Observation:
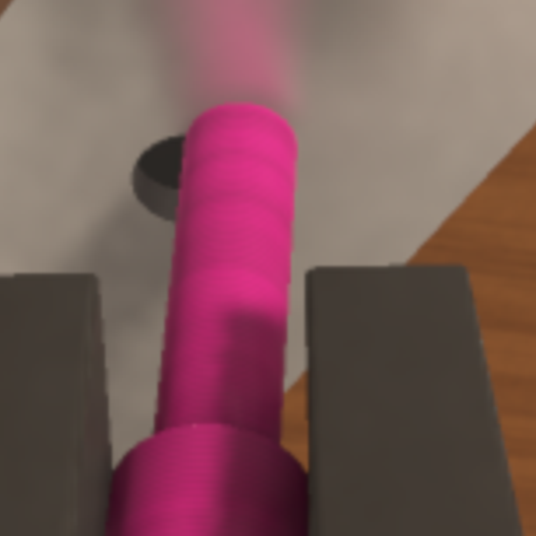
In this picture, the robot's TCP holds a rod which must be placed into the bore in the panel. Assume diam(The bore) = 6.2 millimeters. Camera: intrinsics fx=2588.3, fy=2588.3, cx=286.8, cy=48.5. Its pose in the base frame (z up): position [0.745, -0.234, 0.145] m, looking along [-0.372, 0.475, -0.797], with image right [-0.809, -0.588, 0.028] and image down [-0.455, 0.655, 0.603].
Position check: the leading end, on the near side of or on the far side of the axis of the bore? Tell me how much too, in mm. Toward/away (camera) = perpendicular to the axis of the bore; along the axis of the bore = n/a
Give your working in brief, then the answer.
Leading end at (241, 146), bore at (189, 179)
Gap along the axis ≈ 0.4 mm
Pushed straight in, it lands at (241, 142)
Its miss has a component of 37.3 px to the near side
Scale that way ≈ 14.59 px/mm
Offset = 37.3 / 14.59 = 2.6 mm
So: 2.6 mm to the near side
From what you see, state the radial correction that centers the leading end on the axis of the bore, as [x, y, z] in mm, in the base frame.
[0.7, 3.7, 0.0]
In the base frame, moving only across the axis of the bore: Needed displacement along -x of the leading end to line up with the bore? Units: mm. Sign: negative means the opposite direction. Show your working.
Move right ≈ -2.7 mm, along [-0.81, -0.58, 0.00]
Move to the far side ≈ 2.6 mm, along [-0.58, 0.81, 0.00]
x: -2.7 × -0.81 + 2.6 × -0.58 = 0.7 mm
So: -0.7
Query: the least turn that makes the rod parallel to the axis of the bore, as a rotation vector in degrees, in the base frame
[3, -3, 0]
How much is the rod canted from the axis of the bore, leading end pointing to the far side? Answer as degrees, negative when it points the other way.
-1
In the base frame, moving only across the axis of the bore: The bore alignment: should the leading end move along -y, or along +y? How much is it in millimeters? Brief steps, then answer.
Move right ≈ -2.7 mm, along [-0.81, -0.58, 0.00]
Move to the far side ≈ 2.6 mm, along [-0.58, 0.81, 0.00]
y: -2.7 × -0.58 + 2.6 × 0.81 = 3.7 mm
So: 3.7 mm +y
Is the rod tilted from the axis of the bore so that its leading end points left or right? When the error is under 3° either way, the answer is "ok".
Right
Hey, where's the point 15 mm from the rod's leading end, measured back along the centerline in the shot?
(224, 348)
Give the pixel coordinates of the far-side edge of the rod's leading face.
(241, 188)
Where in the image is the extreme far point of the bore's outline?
(190, 223)
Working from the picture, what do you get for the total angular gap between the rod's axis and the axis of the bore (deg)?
4
